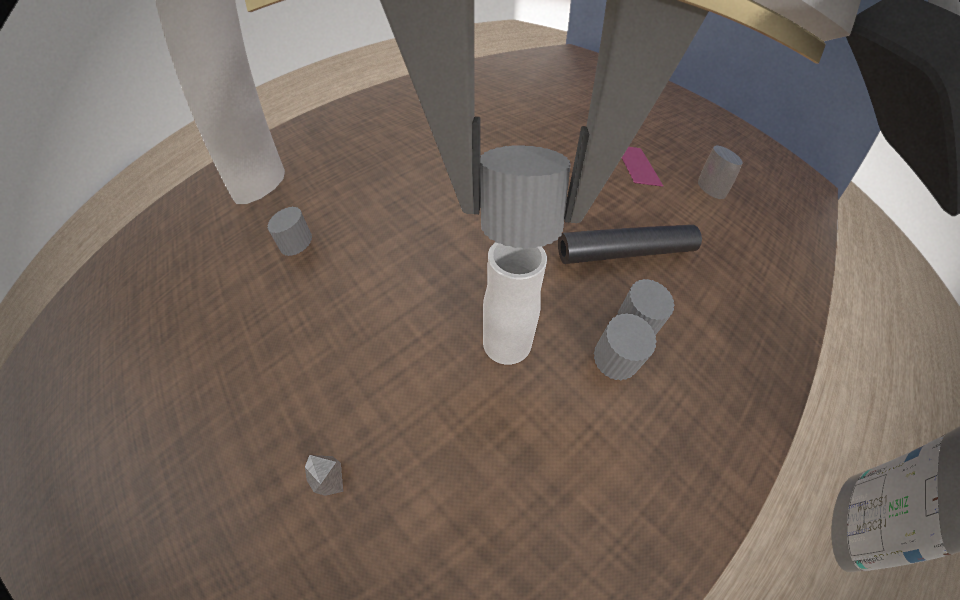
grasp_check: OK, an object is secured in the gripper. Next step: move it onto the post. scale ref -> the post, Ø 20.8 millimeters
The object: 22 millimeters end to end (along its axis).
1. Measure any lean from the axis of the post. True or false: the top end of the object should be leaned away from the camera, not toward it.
False
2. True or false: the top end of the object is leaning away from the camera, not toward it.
True
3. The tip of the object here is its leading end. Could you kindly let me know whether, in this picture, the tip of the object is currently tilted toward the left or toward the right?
The tip is tilted toward the right.
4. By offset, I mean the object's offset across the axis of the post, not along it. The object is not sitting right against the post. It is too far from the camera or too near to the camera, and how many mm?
Too near to the camera, by 2.7 mm.
